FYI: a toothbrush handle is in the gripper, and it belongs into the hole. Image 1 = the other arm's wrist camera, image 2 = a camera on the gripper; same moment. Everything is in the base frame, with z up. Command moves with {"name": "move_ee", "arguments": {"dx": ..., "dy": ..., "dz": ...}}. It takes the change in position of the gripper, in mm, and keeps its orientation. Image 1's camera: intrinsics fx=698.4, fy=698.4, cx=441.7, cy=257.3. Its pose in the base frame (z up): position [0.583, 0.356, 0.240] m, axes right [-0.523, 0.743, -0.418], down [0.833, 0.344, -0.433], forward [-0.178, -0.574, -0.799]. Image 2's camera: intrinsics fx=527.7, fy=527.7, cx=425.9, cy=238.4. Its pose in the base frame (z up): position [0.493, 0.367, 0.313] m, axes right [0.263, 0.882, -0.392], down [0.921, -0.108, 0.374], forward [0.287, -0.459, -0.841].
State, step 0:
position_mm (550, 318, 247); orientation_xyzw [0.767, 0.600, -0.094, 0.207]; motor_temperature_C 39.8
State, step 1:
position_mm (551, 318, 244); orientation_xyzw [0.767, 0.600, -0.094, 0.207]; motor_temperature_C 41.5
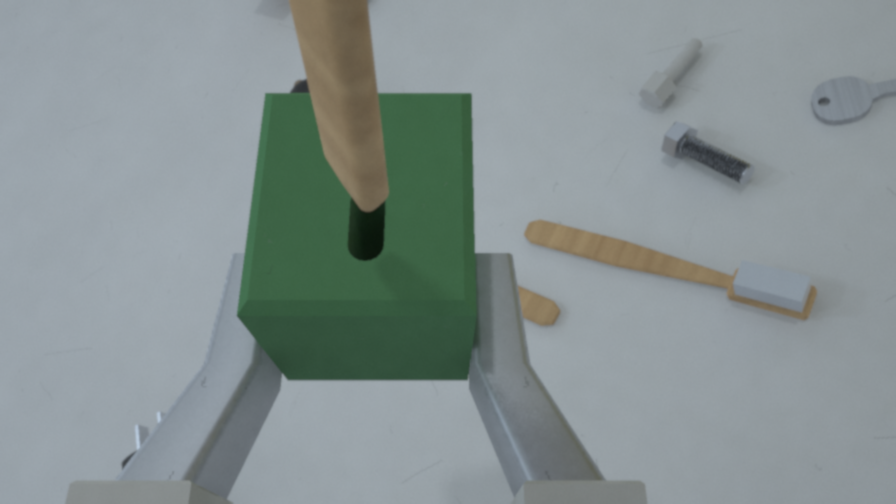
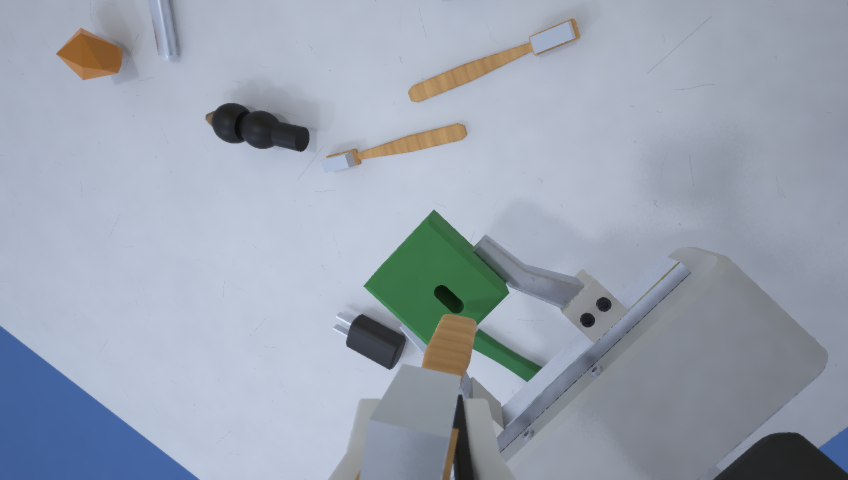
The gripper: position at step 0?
(550, 318, 247)
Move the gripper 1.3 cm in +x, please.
{"name": "move_ee", "arguments": {"dx": 13, "dy": 0, "dz": 0}}
